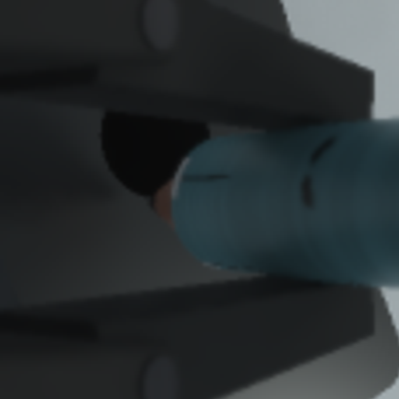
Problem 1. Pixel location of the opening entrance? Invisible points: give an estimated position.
[156, 136]

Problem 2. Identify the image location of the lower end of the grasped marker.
[153, 203]

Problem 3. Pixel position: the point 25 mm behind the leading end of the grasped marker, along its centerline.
[228, 203]

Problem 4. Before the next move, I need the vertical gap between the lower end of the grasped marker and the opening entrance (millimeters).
6.6

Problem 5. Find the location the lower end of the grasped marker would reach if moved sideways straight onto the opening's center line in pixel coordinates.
[173, 131]

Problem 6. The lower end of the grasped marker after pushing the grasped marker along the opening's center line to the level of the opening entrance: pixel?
[137, 205]

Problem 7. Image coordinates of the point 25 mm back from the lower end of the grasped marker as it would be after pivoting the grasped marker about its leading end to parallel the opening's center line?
[228, 191]

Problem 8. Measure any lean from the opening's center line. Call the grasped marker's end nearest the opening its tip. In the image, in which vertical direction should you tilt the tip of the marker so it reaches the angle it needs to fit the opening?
Down

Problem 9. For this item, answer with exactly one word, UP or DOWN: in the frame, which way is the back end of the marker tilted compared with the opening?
DOWN

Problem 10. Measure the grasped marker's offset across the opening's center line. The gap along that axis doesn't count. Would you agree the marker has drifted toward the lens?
Yes

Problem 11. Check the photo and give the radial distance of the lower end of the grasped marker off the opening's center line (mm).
11.6
